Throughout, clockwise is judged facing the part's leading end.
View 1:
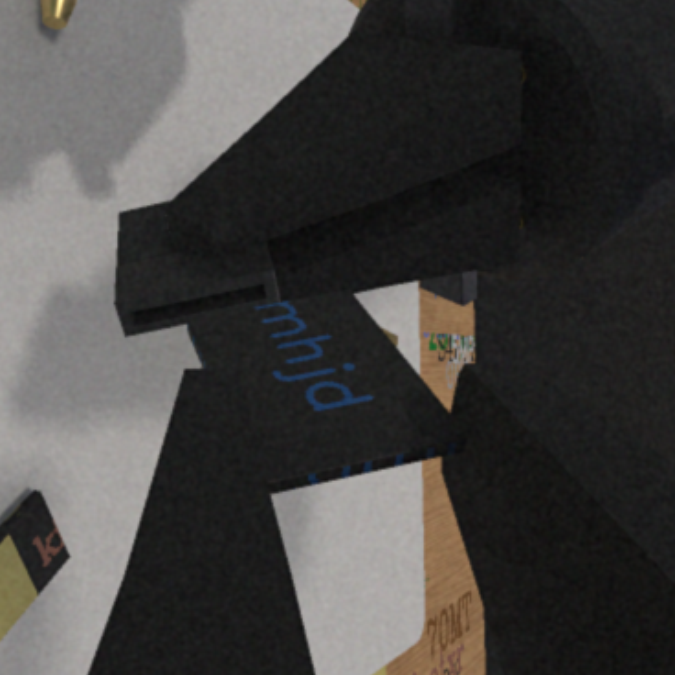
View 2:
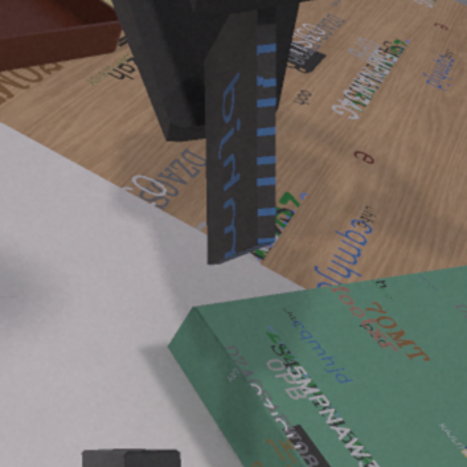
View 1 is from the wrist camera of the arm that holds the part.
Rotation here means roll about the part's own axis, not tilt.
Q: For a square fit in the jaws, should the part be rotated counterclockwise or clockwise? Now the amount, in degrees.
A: counterclockwise, 4.3 deg
